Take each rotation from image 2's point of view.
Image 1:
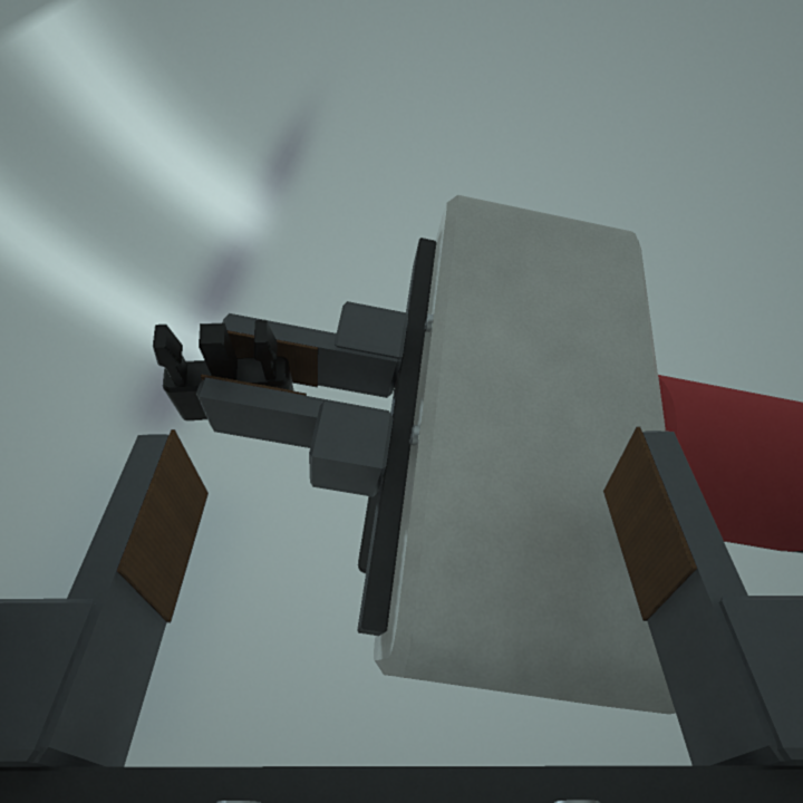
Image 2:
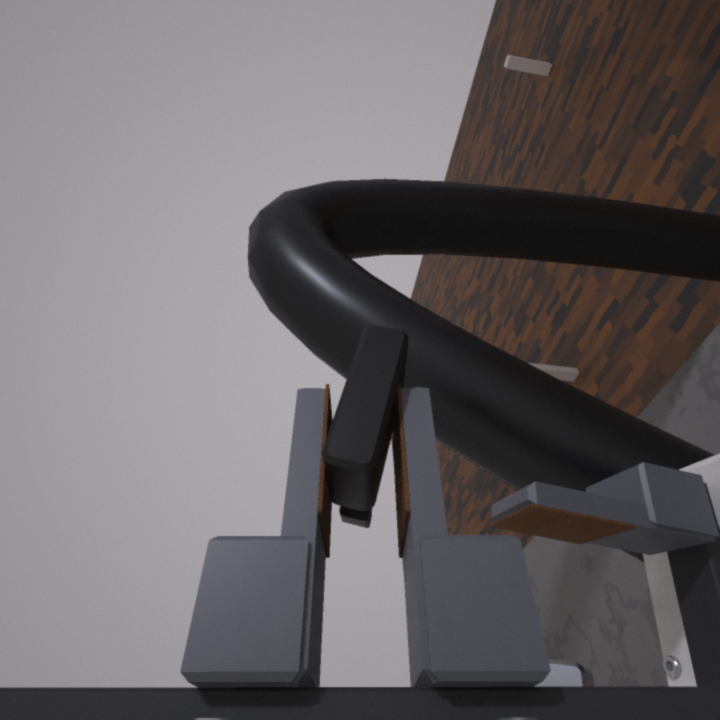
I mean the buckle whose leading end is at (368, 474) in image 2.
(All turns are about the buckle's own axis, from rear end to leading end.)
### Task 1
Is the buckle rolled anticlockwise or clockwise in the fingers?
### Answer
clockwise
